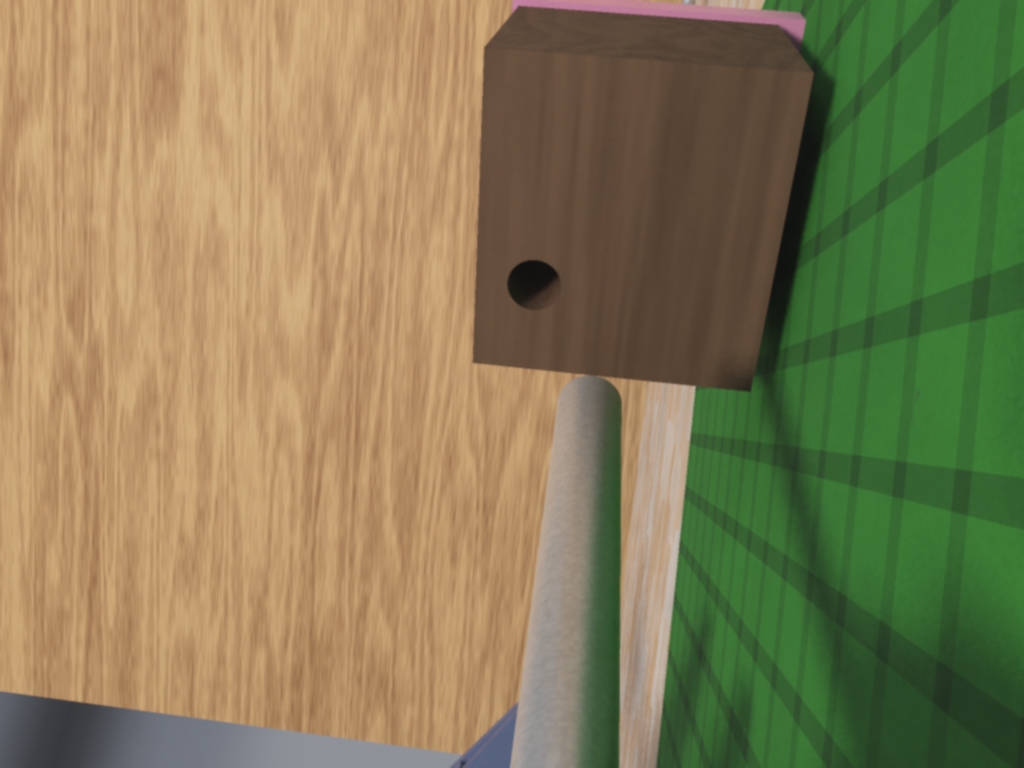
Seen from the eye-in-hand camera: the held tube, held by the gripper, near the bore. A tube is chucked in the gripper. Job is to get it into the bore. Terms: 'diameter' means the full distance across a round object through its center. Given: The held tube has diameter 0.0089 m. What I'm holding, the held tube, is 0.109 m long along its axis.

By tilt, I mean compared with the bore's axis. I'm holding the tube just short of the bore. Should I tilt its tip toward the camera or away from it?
Toward the camera.

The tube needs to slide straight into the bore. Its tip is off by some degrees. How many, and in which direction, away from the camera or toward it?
1.8 degrees, away from the camera.

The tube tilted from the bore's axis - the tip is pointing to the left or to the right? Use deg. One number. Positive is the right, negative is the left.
-0.9

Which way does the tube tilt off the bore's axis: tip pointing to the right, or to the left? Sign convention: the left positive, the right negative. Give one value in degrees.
0.9

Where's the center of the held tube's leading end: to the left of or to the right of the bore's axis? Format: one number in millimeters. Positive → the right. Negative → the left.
11.8

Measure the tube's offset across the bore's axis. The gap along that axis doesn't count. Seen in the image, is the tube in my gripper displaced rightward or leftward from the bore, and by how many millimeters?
Rightward, 11.8 mm

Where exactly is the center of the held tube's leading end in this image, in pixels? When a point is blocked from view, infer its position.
x=589, y=404

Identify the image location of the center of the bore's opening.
x=534, y=285

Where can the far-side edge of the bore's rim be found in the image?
x=530, y=309

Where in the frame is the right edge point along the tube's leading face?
x=621, y=409

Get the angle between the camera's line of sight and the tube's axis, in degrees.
28.2°

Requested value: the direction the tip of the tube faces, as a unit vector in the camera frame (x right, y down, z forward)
[0.10, -0.46, 0.88]

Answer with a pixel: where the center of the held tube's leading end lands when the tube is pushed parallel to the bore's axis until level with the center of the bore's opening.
x=601, y=293
